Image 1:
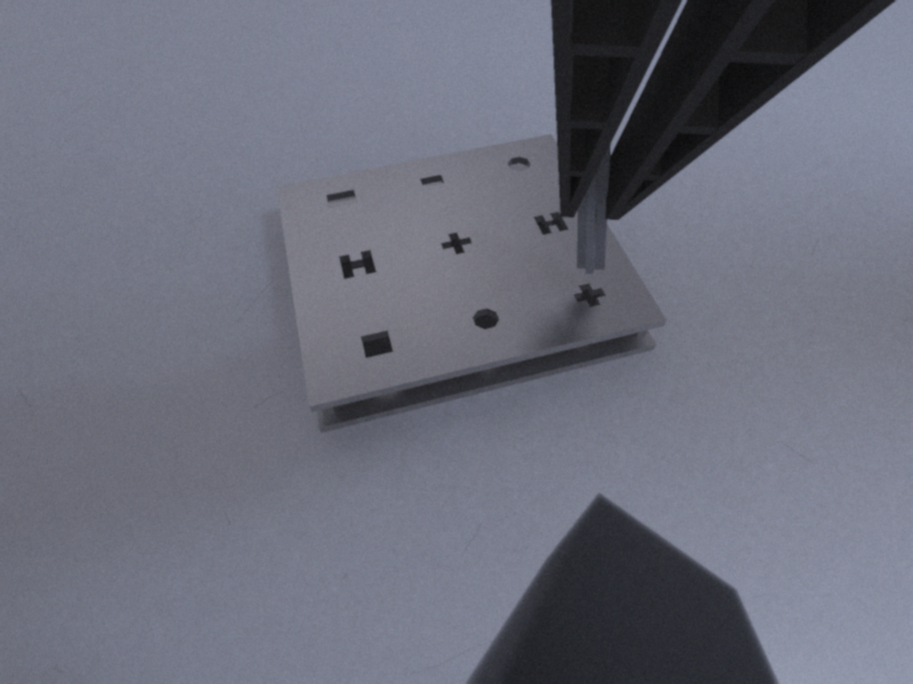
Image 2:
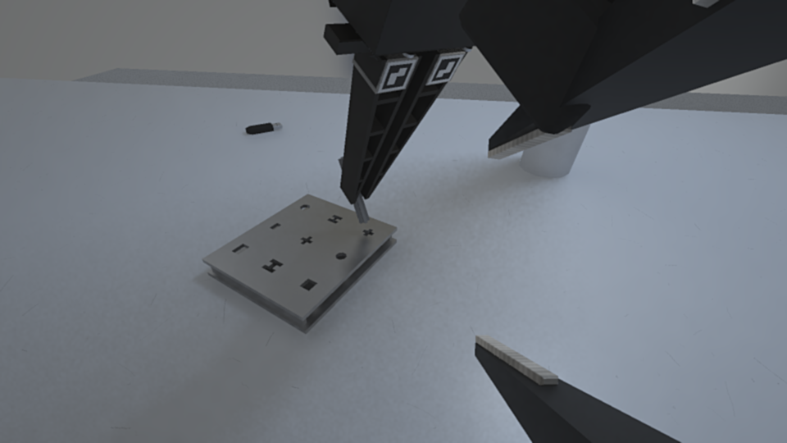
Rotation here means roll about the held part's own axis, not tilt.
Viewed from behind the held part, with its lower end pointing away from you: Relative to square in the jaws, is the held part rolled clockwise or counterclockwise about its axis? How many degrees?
Clockwise, 13.8°
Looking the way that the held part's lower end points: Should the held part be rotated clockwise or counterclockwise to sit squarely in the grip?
Counterclockwise
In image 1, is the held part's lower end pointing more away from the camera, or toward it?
Away
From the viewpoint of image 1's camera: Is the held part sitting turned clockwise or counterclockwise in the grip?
Clockwise
